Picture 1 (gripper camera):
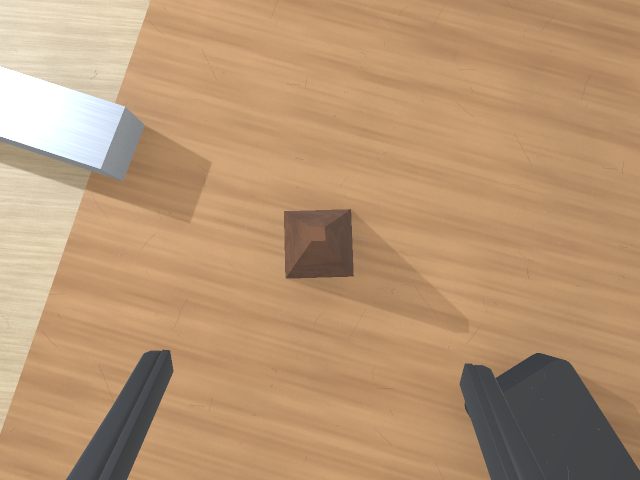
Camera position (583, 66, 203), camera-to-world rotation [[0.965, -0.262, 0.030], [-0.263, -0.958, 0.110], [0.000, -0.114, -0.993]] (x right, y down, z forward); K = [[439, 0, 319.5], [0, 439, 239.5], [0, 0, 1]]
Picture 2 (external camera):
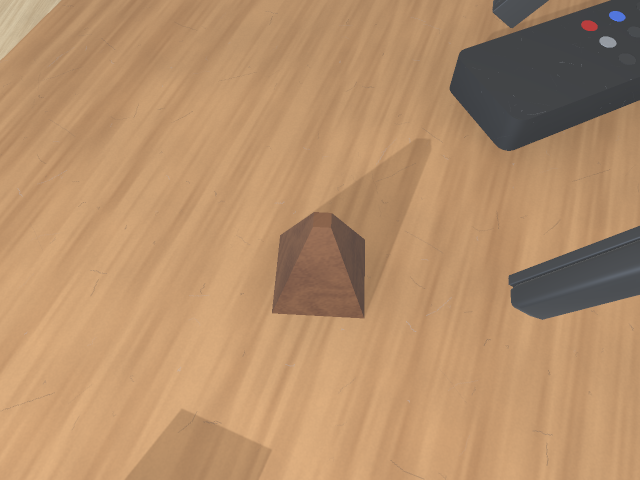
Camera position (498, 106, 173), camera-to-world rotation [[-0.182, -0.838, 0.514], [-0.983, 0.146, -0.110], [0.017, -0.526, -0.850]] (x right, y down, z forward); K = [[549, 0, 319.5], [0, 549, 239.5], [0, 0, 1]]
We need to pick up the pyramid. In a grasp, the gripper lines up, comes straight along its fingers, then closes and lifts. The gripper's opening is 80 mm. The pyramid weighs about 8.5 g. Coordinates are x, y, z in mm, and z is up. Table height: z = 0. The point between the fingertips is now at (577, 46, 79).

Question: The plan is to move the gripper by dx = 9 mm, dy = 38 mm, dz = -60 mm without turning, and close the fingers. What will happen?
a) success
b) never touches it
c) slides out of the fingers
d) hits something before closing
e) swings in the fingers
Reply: a
